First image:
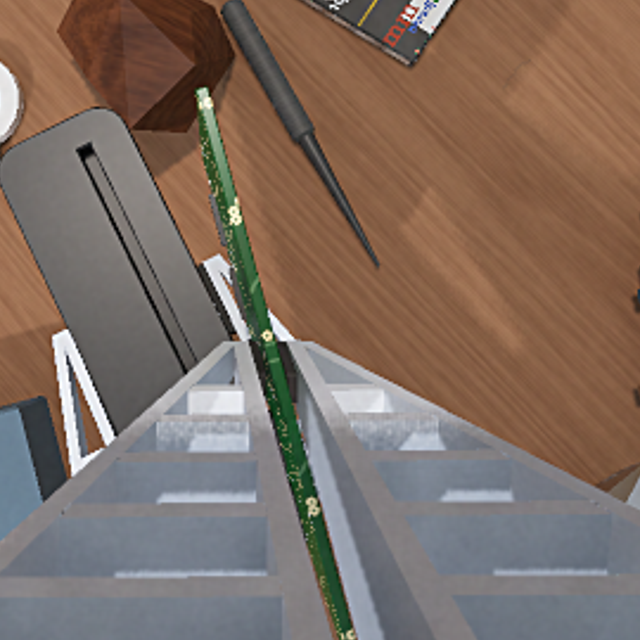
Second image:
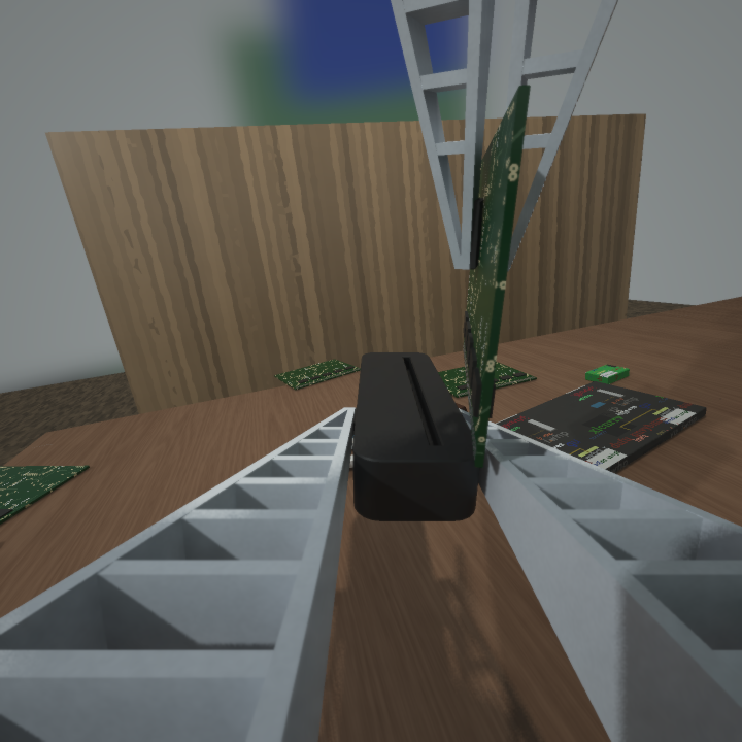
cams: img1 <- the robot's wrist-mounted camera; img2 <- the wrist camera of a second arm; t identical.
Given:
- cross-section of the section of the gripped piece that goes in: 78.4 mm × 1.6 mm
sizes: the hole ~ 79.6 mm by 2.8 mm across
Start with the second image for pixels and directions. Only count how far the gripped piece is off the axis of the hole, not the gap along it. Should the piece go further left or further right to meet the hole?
left
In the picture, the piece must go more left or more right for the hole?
More left
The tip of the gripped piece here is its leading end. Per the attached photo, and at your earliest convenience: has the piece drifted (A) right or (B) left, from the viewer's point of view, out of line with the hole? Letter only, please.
A
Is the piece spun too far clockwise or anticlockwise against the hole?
clockwise
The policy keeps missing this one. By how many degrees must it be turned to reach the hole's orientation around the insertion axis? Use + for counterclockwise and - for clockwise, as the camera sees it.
11°
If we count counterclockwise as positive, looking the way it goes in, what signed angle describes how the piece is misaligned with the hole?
-11°
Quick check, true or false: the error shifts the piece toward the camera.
True
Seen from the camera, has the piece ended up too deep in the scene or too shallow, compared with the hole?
Too shallow
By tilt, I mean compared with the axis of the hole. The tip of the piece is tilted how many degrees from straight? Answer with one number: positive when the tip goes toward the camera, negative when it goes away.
-4°
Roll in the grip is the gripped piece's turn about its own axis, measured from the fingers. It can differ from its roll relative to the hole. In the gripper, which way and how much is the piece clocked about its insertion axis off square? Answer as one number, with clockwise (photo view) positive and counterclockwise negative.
-14°
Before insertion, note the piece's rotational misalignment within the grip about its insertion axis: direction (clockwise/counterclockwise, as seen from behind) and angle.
Counterclockwise, 14°
